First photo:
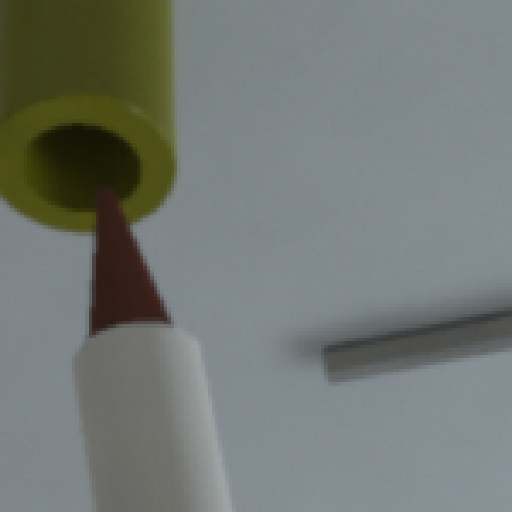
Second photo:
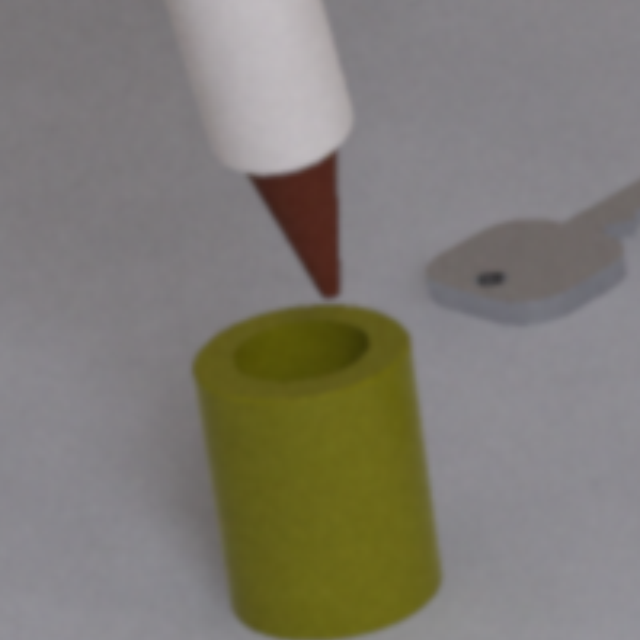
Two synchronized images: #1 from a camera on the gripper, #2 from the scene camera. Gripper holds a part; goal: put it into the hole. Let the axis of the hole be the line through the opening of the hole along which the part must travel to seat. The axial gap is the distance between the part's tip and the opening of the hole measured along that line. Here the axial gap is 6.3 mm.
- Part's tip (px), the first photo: (105,193)
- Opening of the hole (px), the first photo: (82,169)
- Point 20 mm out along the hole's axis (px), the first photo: (78,306)
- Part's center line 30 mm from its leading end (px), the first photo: (150,444)
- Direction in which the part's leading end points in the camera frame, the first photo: [-0.20, -0.92, 0.33]
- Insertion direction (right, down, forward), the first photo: [-0.07, -0.85, 0.53]
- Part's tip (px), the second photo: (330,293)
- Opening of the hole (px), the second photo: (301,350)
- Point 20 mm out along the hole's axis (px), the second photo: (273,163)
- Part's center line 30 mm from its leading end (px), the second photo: (257,44)
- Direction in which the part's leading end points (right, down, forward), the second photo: [0.10, 0.76, 0.64]
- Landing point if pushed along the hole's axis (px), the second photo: (339,351)
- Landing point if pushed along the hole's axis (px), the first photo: (106,151)
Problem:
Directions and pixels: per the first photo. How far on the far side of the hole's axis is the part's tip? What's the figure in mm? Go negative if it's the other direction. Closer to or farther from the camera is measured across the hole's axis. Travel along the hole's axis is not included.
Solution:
-2.8
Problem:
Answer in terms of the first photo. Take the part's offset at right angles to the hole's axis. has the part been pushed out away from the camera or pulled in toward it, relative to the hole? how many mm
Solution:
pulled in toward the camera, 2.8 mm
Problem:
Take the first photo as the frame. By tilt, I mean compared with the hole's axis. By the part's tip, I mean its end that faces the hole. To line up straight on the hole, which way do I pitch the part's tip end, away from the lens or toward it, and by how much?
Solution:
Away from the lens, 11°
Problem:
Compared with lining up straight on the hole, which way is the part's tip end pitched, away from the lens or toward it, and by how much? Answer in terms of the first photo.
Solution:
Toward the lens, 11°
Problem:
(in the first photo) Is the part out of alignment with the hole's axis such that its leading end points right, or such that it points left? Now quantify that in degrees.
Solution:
Left, 9°
